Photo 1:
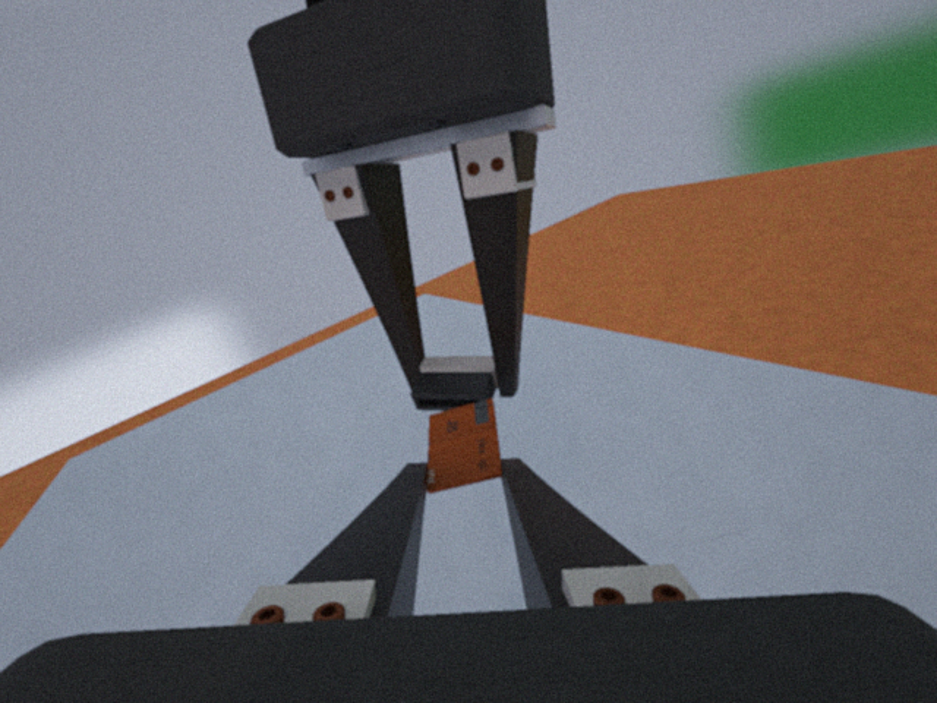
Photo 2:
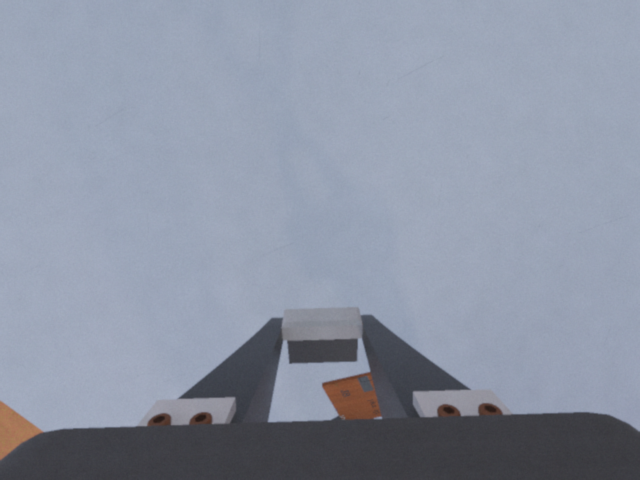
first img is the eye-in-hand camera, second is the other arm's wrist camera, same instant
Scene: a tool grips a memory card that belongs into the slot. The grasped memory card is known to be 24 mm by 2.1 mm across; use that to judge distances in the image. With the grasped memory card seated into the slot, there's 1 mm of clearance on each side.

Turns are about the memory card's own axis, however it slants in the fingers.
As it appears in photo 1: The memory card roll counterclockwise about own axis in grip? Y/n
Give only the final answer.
yes
